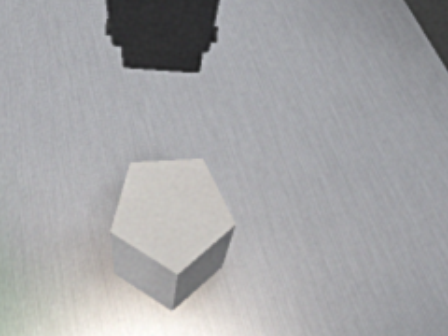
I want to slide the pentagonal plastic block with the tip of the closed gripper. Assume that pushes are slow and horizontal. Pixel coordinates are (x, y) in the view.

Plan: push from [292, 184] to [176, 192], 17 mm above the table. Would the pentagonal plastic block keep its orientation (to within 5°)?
No.
